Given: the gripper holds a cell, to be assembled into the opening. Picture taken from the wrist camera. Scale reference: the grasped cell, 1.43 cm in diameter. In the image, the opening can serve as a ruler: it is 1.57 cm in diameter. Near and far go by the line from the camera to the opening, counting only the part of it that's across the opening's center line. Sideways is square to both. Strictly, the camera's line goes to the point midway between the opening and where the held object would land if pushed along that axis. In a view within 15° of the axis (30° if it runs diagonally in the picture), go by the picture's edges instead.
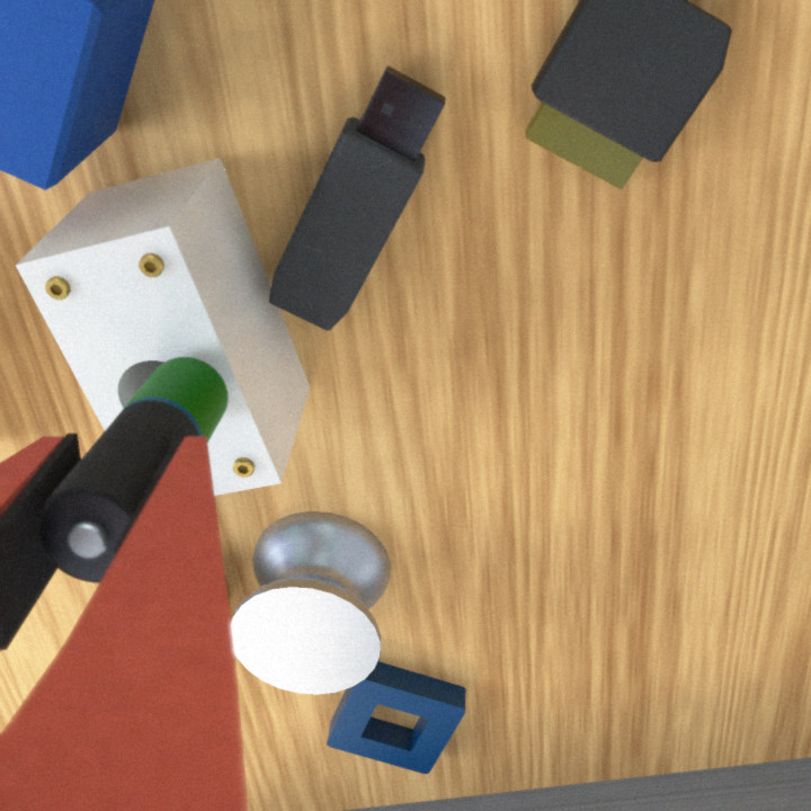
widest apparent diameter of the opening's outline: 88 px
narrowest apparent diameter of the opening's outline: 68 px
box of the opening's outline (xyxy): [117, 360, 202, 432]
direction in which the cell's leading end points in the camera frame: [0.04, -0.38, 0.92]
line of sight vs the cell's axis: 27°
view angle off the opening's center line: 37°
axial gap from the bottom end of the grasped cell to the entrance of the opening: 2.7 mm
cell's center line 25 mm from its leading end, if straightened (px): (145, 479)
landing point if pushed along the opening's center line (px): (193, 385)
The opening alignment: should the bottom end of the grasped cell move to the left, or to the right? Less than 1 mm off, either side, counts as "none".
left
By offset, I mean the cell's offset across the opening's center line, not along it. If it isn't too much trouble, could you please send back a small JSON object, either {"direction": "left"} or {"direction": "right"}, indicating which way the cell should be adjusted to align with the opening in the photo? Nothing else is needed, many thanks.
{"direction": "left"}
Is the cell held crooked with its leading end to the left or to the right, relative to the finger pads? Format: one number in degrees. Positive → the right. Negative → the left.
3
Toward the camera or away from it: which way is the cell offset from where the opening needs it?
Toward
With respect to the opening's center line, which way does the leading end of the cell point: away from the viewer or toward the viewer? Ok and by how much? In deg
10° away
